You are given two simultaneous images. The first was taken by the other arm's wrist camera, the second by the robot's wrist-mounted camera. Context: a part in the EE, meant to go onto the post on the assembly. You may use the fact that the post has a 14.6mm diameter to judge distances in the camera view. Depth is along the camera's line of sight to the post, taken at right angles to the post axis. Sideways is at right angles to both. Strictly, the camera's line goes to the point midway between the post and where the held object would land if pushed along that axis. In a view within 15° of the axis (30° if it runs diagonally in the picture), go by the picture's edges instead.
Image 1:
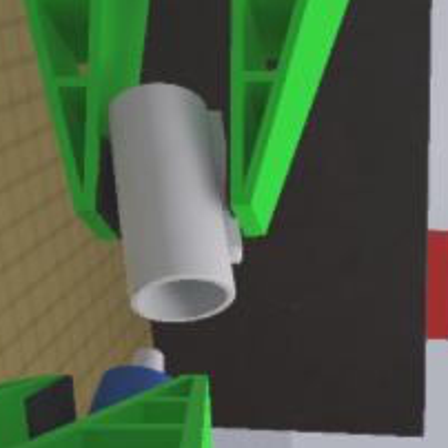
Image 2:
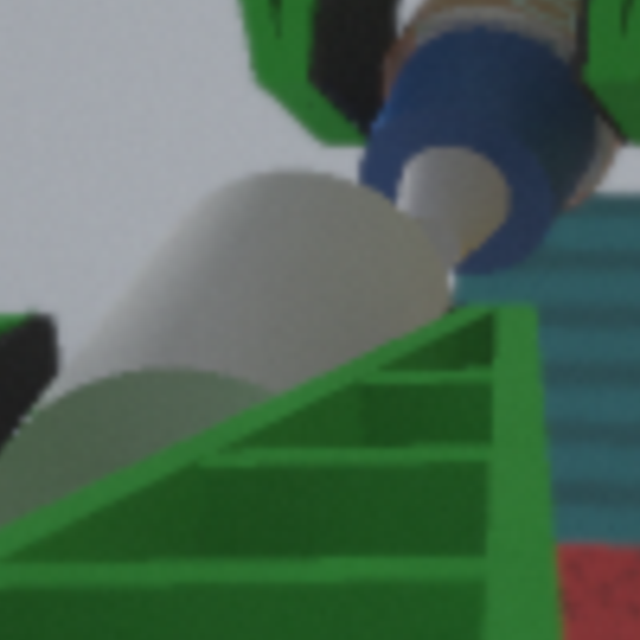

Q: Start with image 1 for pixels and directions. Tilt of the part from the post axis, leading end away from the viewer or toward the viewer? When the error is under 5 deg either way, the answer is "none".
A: Away
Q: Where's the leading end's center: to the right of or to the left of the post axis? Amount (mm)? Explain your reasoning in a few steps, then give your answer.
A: Leading end at (183, 300), post at (149, 355)
Gap along the axis ≈ 10.8 mm
Pushed straight on, it lands at (171, 348)
Its miss has a component of 20.0 px to the right
Scale that way ≈ 6.15 px/mm
Offset = 20.0 / 6.15 = 3.3 mm
So: 3.3 mm right
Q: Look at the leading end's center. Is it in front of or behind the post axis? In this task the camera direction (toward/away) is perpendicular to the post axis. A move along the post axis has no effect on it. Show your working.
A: Image 1: leading end at (183, 300), post at (149, 355)
Image 2: leading end at (301, 311), post at (426, 246)
Let g be the gap along the axis, d the offset away from image 1's camera, and s the offset to the right in image 1
s ≈ 3.2 mm
In image 1 it looks 10.9 mm out along the axis: 0.82 g - 0.57 d + 0.01 s = 10.9
In image 2 it looks 7.0 mm out along the axis: 0.59 g + 0.45 d + 0.66 s = 7.0
Solving: g = 10.9 mm, d = -3.4 mm
So: In front
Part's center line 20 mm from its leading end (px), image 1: (170, 203)
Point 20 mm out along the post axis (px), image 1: (171, 268)
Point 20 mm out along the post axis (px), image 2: (329, 424)
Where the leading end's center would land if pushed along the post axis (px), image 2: (355, 221)
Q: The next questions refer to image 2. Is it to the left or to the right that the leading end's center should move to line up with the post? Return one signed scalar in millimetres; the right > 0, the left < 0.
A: 4.6
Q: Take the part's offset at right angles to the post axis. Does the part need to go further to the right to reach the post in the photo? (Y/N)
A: Y
